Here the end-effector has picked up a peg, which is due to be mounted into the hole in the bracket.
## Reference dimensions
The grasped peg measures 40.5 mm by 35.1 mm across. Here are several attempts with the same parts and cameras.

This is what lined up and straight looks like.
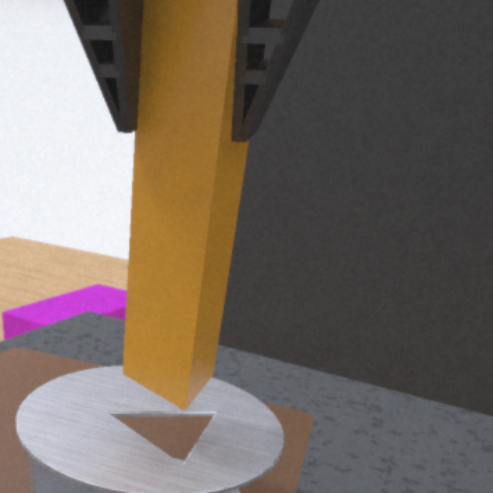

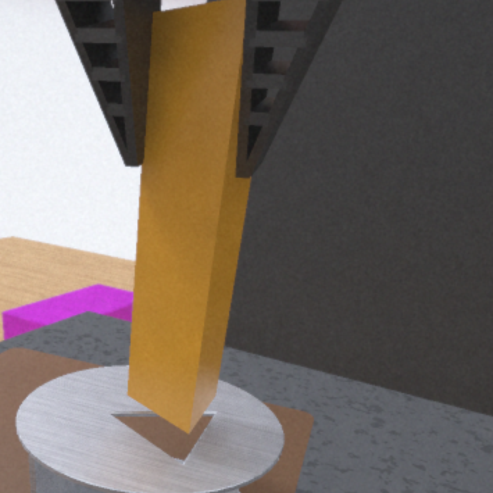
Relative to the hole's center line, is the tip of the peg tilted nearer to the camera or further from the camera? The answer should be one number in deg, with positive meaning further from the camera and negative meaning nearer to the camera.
0
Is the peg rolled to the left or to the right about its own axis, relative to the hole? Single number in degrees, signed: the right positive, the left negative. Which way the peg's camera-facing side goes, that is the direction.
0

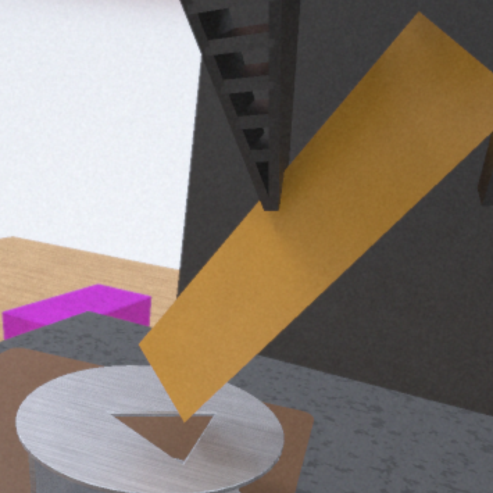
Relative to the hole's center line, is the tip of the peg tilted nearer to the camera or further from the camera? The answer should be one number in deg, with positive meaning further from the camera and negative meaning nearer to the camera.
10
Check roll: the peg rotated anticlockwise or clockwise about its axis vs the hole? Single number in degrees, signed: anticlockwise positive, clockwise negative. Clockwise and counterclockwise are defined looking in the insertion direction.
0

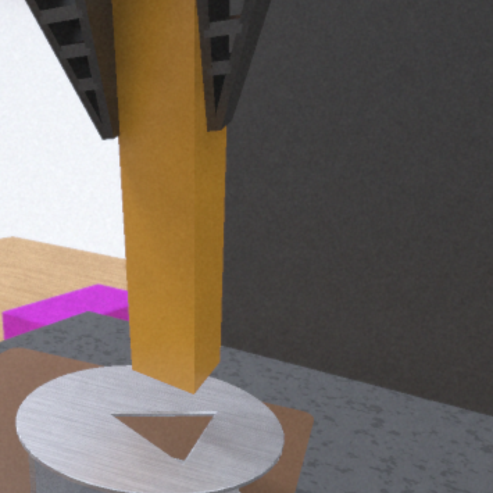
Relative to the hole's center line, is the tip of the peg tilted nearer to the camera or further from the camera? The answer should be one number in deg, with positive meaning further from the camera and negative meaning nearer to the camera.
-2
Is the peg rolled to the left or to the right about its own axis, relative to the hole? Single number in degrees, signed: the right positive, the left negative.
0

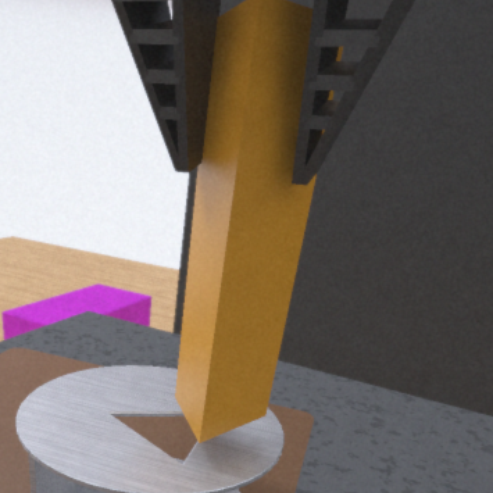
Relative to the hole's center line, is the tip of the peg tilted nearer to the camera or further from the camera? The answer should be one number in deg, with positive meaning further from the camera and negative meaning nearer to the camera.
0
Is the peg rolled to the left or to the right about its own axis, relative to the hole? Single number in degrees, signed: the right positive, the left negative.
-28
